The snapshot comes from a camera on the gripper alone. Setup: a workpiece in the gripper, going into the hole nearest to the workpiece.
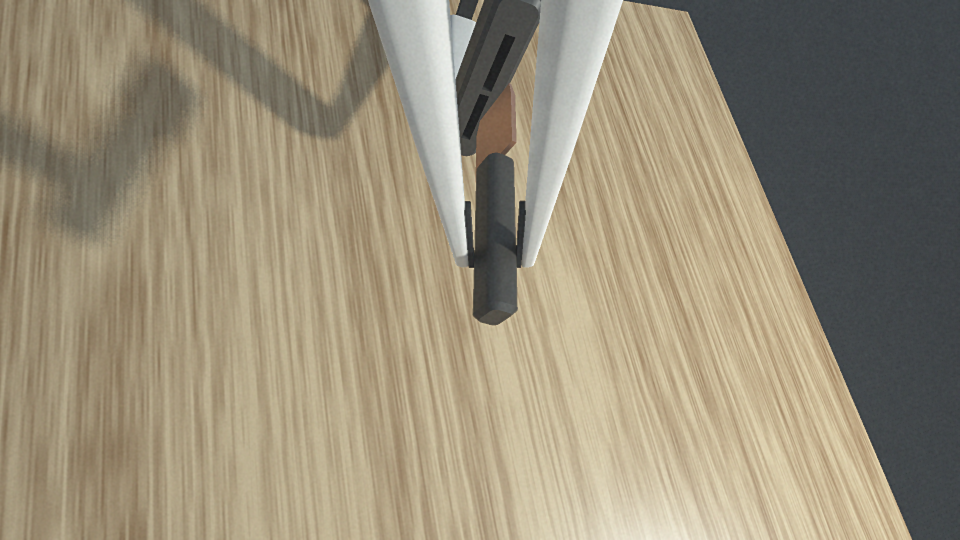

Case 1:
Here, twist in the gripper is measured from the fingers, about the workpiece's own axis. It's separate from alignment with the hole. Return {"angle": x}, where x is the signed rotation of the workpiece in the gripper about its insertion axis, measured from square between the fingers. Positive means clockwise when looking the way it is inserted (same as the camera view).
{"angle": 32}

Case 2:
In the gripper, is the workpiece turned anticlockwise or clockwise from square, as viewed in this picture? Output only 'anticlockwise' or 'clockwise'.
clockwise

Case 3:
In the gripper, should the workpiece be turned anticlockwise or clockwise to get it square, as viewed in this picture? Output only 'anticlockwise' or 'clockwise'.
anticlockwise

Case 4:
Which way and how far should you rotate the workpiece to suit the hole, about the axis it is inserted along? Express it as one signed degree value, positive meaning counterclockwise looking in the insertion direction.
+11°

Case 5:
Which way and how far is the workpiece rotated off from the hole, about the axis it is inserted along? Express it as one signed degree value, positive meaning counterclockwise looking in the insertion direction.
-11°

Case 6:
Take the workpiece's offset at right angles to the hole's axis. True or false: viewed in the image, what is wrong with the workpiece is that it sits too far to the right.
False

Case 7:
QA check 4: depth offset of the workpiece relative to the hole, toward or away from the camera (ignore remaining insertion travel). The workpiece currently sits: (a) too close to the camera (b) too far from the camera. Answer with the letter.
b

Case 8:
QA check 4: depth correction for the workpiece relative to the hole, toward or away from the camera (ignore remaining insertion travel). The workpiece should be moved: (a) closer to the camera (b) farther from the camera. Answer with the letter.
a
